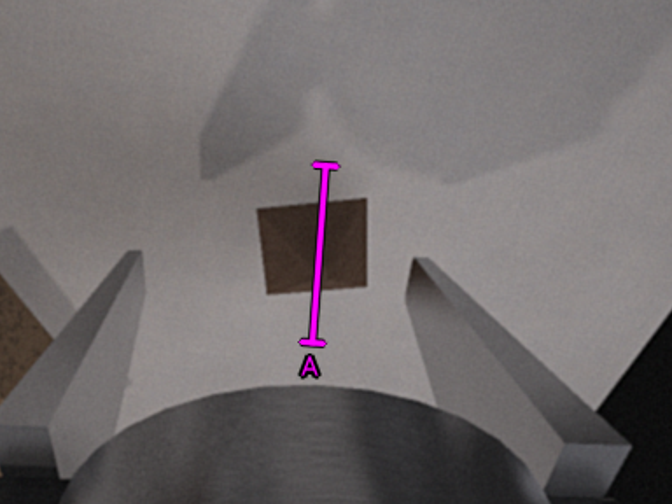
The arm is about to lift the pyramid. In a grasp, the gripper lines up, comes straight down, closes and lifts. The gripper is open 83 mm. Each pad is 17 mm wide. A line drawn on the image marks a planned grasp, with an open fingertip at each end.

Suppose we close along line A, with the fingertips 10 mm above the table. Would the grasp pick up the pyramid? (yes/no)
no
